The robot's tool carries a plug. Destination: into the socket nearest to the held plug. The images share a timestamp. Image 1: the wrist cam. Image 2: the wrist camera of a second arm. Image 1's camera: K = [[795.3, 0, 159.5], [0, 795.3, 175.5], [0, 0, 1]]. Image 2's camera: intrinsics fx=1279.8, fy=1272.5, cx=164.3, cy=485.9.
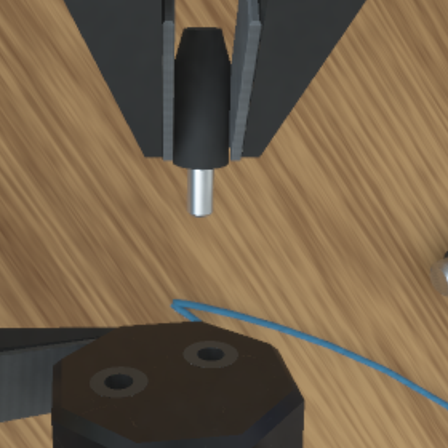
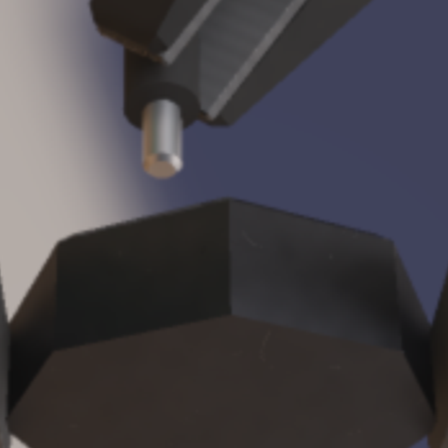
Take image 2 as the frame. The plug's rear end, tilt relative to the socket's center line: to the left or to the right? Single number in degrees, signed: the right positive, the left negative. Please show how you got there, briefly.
Leading end at (162, 169)
10 mm back along its center line: (161, 114)
If it were straight, that would be at (162, 113)
The difference has a component of 0.5 px to the left
At about 6.91 px/mm, that's 0.5 / 6.91 = 0.1 mm
Its rear end leans asin(0.1 / 10) = 1° that way, so its leading end points to the right
Answer: -1
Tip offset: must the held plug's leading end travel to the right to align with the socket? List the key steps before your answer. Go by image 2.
Leading end at (162, 169), socket at (194, 352)
Gap along the axis ≈ 29.7 mm
Pushed straight in, it lands at (162, 353)
Its miss has a component of 32.9 px to the left
Scale that way ≈ 7.55 px/mm
Offset = 32.9 / 7.55 = 4.4 mm
Answer: yes
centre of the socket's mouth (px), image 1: (210, 354)
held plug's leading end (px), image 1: (200, 214)
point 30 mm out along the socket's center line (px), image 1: (210, 219)
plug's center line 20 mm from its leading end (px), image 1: (201, 118)
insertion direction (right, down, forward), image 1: [0.02, 0.96, 0.28]
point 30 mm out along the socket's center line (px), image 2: (193, 167)
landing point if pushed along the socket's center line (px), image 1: (200, 345)
